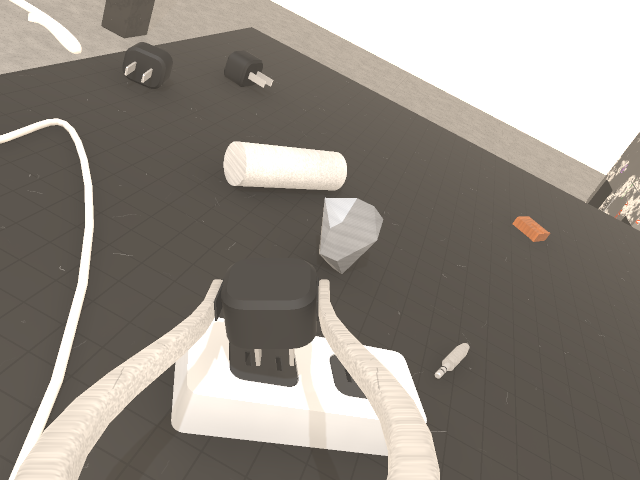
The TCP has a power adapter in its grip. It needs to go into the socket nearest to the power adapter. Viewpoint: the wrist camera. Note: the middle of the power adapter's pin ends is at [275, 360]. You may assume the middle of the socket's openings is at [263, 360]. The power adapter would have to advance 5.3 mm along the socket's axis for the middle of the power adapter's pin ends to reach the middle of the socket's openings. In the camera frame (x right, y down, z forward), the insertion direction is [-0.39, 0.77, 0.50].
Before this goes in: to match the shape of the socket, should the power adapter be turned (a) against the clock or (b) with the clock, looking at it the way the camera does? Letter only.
a

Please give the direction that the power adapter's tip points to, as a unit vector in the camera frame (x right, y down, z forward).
[0.00, 0.81, 0.59]

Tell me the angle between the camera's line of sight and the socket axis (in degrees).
47°

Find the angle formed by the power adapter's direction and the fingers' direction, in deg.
73°

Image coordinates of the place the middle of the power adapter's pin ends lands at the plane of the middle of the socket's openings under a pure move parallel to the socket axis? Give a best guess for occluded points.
[270, 369]

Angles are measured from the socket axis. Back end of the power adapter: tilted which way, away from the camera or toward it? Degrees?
Toward the camera, 10°

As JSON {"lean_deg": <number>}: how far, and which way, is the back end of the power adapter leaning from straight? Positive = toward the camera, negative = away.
{"lean_deg": 10}

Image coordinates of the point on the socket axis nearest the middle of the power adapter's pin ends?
[268, 351]

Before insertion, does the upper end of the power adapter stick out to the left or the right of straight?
left

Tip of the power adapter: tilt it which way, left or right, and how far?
21° to the left

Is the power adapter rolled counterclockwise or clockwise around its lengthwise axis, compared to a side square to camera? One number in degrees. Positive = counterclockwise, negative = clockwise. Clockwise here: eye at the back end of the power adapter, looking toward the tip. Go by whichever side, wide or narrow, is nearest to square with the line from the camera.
-7

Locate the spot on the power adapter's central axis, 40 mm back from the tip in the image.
[269, 279]

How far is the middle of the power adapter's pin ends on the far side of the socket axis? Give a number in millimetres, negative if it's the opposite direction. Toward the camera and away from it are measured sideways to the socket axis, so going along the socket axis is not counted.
-2.5

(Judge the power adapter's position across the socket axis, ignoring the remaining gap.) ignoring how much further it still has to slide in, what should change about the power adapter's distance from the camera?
make it farther

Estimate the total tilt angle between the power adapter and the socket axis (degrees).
23°
